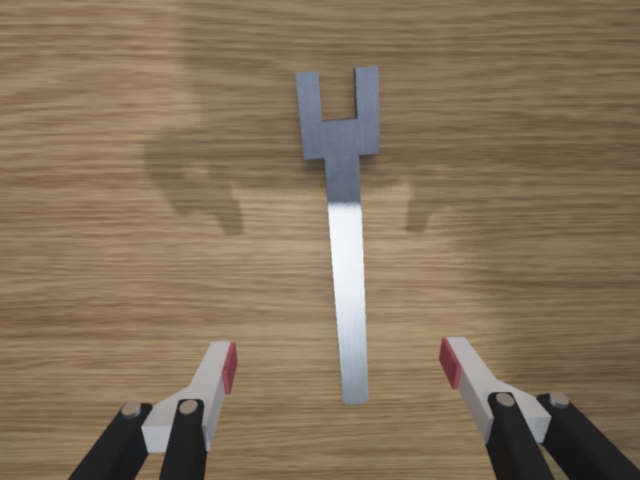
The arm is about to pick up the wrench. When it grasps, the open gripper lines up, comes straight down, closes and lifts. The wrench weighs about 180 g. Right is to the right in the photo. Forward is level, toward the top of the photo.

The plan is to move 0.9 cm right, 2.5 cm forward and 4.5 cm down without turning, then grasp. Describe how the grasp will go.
The fingers miss it, and close on air.

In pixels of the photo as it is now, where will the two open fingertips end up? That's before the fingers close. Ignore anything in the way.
(271, 236) and (435, 234)

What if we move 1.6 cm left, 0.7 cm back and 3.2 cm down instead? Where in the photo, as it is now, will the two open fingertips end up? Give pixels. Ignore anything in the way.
(214, 317) and (378, 314)

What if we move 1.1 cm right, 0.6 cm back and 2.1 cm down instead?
(274, 327) and (447, 324)

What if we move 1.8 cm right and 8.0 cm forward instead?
(276, 110) and (542, 110)

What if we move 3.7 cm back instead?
(245, 428) and (428, 423)

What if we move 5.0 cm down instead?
(255, 281) and (405, 279)
